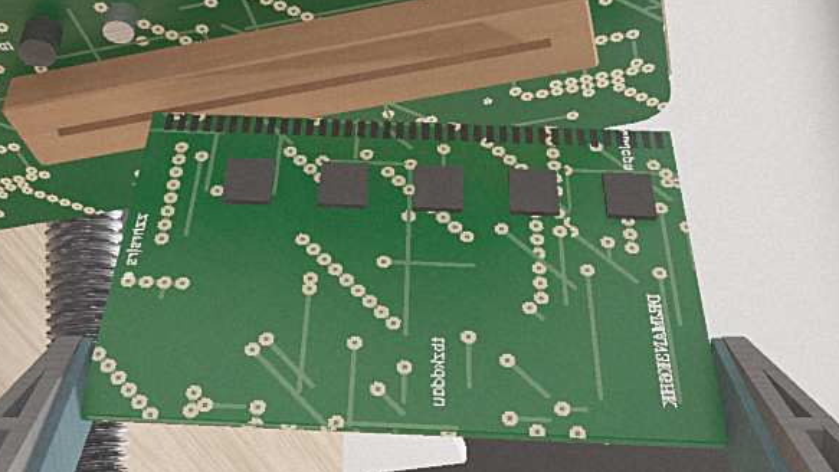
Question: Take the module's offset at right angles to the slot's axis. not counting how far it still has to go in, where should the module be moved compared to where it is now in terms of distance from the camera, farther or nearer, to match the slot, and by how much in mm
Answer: nearer, 3.2 mm
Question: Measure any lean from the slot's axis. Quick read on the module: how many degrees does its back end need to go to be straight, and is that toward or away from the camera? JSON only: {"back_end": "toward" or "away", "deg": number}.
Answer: {"back_end": "away", "deg": 2}
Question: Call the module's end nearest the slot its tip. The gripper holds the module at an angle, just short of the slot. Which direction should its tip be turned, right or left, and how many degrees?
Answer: Left, 3 degrees
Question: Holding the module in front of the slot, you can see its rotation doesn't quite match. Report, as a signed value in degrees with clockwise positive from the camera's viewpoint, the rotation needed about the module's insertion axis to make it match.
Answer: -15 degrees
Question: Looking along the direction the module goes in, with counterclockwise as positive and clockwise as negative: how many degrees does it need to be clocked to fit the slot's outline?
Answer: 15°
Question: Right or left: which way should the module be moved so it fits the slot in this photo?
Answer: left
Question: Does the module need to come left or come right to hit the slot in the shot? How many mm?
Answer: Left, 18.3 mm
